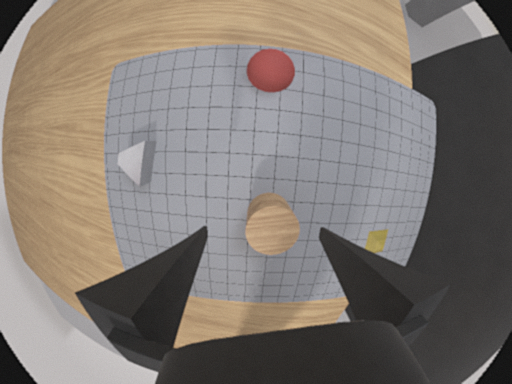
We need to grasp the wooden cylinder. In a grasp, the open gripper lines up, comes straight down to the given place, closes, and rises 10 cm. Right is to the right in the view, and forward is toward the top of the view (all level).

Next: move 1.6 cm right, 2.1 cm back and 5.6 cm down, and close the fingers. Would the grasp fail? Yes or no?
No

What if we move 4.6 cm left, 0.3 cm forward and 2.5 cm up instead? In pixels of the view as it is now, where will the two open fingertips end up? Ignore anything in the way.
[138, 238] and [262, 248]

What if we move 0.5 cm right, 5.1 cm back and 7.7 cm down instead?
[230, 241] and [297, 241]

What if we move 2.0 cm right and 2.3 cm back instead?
[235, 257] and [336, 255]

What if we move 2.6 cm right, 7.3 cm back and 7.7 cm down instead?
[247, 255] and [310, 254]
